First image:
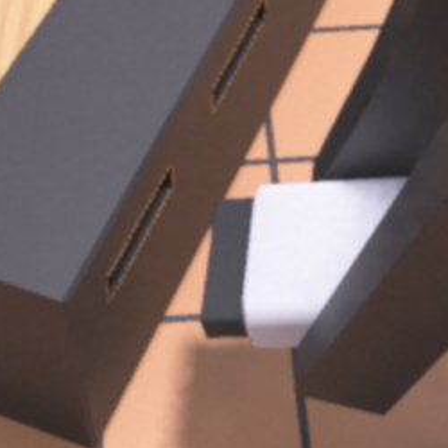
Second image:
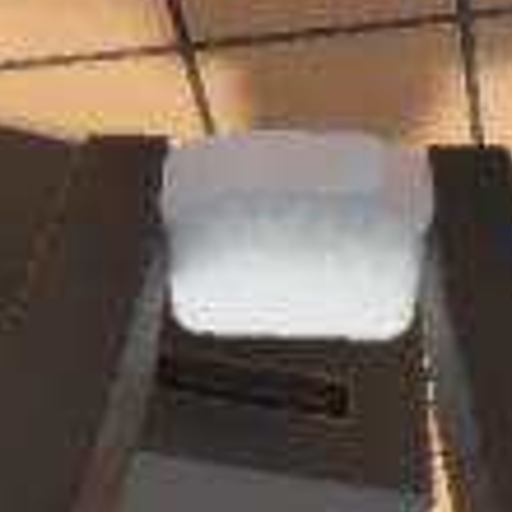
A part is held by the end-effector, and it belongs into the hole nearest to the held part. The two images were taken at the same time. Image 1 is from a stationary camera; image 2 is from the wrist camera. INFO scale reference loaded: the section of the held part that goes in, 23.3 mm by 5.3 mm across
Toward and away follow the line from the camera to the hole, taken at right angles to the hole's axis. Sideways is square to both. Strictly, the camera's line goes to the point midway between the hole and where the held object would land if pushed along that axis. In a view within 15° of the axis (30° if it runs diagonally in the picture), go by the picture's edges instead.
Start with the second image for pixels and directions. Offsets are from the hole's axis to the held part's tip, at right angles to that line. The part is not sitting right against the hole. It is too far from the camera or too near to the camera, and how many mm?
Too far from the camera, by 2.0 mm.
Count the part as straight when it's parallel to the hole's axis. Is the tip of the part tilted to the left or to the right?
The tip is tilted to the right.
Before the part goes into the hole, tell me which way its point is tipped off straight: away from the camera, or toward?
Away
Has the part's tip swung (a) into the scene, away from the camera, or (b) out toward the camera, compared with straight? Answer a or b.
a
